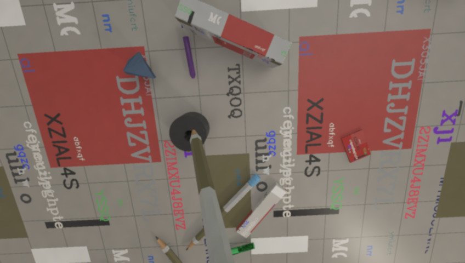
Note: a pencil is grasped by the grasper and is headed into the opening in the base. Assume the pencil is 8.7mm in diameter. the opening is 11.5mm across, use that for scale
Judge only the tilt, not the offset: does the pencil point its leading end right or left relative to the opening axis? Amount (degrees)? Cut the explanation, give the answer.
left, 15°
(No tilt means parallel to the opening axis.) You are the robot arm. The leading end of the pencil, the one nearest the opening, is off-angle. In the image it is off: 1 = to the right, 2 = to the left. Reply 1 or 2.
2
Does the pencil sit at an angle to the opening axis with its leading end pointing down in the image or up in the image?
up
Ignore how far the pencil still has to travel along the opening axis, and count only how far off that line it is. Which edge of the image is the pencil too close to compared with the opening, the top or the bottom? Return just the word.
top
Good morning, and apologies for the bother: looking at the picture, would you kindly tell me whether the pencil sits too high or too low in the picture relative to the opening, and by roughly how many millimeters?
Too high, by 11.5 mm
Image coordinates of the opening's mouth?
x=189, y=136
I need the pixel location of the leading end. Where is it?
x=193, y=128
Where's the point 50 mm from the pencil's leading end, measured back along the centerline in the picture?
x=200, y=162
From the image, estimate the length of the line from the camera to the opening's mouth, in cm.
19.3 cm
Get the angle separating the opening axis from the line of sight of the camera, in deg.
19°
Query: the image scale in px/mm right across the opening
1.0
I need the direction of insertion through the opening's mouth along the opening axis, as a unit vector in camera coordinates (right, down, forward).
[0.00, -0.23, 0.97]
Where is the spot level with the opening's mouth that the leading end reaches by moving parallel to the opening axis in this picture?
x=197, y=124
